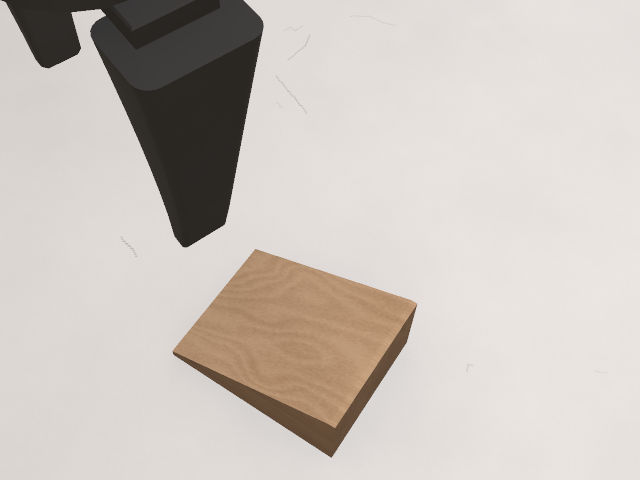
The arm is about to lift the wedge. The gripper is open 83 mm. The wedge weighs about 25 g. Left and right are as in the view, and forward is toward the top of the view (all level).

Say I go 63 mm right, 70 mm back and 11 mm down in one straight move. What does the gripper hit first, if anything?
The wedge
